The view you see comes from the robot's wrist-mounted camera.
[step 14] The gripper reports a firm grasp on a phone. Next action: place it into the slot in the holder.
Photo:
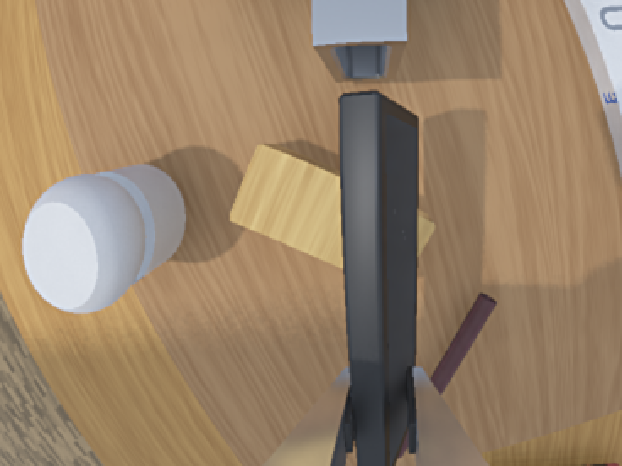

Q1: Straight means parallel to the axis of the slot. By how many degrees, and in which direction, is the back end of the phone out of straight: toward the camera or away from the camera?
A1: 3°, toward the camera
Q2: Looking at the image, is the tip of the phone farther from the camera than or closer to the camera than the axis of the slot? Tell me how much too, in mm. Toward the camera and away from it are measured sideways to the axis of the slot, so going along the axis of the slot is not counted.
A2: Can't tell exactly from this view: probably between 14 mm closer and 3 mm closer. I'd look again from closer, or from another side.
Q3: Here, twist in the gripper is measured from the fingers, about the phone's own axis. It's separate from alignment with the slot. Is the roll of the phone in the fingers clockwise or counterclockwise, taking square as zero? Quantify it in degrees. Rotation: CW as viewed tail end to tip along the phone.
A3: counterclockwise, 14°
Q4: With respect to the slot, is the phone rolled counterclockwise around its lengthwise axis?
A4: yes
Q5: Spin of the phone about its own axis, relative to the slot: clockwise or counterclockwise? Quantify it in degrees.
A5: counterclockwise, 17°
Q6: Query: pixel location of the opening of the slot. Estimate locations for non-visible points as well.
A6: x=363, y=65
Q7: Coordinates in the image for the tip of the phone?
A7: x=386, y=105
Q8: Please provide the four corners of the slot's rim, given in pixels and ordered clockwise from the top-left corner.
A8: x=332, y=47, x=388, y=45, x=383, y=78, x=346, y=80
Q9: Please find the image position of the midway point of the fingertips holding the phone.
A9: x=383, y=378
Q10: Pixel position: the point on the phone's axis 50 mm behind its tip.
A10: x=387, y=279
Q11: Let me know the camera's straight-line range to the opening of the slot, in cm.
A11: 12.1 cm
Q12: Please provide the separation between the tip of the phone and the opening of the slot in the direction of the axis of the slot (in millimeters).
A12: 13 mm
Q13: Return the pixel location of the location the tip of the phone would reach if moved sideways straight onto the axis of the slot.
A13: x=364, y=108
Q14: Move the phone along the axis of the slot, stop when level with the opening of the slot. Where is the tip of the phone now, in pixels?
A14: x=384, y=60
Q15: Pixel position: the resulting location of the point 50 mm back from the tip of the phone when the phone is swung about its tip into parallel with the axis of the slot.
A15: x=390, y=276
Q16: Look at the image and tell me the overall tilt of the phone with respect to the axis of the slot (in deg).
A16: 4°
